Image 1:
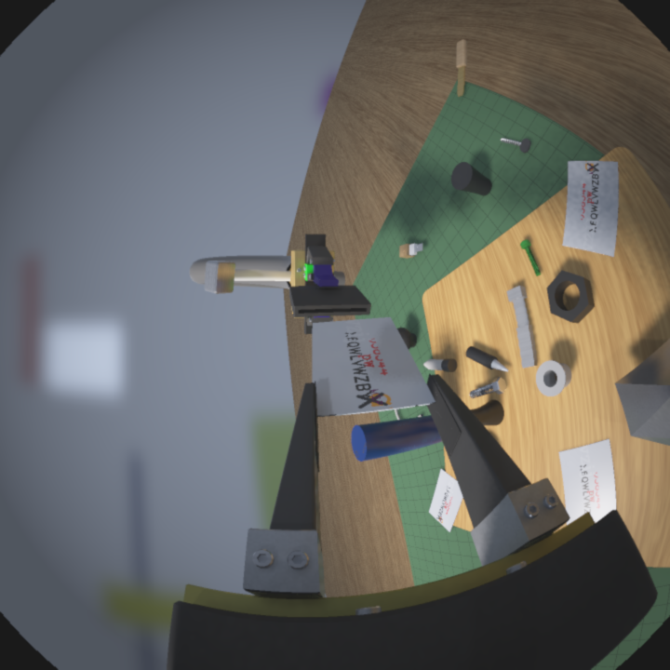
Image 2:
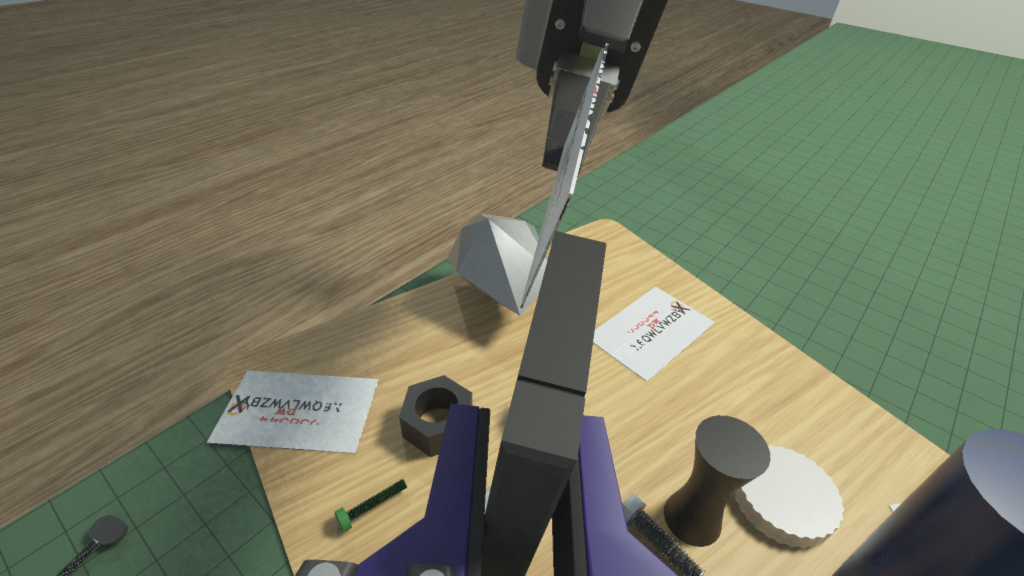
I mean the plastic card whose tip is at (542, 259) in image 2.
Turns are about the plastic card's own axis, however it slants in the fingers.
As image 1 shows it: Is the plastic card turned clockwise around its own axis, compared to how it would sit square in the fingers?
no
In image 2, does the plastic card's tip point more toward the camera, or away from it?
toward
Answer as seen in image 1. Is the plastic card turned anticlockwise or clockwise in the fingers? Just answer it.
anticlockwise
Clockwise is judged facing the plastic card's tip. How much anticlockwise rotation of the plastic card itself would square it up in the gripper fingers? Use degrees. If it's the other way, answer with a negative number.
+3
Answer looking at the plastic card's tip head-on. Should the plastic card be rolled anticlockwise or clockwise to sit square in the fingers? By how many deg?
anticlockwise, 3 degrees
